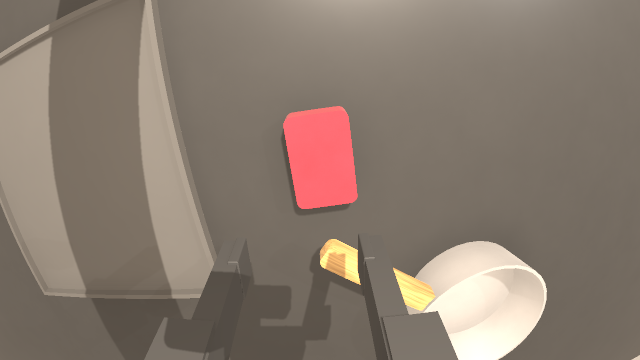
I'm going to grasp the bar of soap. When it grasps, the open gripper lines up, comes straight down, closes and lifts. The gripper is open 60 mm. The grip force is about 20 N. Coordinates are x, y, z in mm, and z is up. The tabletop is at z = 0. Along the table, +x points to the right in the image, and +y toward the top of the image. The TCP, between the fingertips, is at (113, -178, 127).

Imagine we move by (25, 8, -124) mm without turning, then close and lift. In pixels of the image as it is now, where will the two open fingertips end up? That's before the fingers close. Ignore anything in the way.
(300, 168) and (368, 165)

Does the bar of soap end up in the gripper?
No.

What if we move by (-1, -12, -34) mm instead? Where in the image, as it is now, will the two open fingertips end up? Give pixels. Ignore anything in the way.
(258, 242) and (349, 238)

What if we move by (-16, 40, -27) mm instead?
(224, 171) and (327, 166)

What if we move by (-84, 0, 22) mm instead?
(103, 269) and (196, 274)

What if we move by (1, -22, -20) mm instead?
(259, 267) and (353, 264)

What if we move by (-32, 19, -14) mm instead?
(197, 213) and (299, 210)

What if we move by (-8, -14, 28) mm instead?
(228, 306) and (346, 304)

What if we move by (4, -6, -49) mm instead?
(267, 222) and (354, 219)
